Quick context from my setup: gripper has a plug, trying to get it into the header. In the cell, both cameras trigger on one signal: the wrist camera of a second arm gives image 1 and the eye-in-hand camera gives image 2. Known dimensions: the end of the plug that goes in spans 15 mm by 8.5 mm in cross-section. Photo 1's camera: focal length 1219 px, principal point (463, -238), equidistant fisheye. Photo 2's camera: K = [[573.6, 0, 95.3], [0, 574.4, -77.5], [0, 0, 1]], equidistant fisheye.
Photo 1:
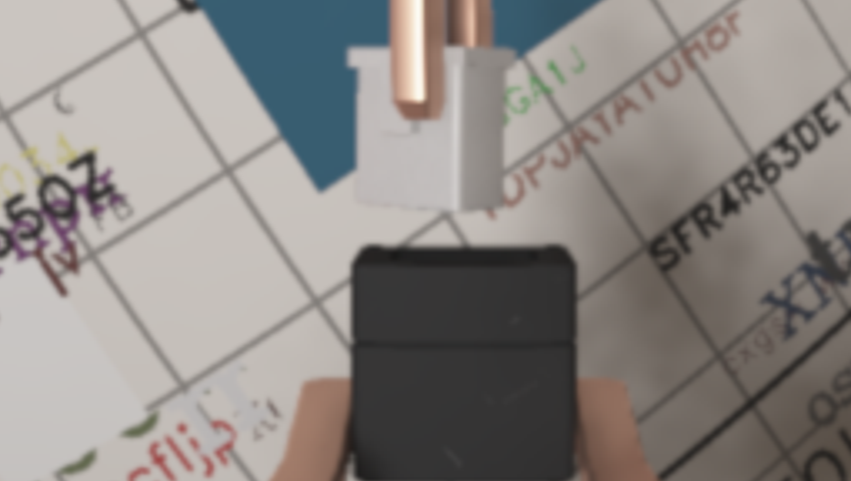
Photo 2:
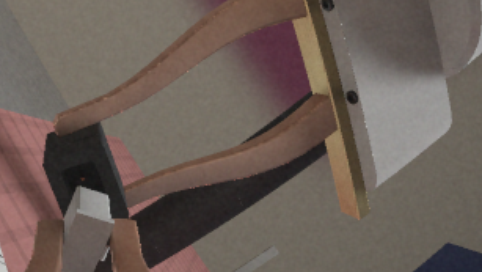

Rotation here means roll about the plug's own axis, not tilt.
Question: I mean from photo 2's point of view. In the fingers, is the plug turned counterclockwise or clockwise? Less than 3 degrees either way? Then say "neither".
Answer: clockwise
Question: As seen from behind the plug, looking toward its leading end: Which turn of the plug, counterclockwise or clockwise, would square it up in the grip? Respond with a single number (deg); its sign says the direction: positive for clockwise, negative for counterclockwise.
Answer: -20
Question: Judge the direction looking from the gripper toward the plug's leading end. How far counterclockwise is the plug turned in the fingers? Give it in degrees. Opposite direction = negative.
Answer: -20
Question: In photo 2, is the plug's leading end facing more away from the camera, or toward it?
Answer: away
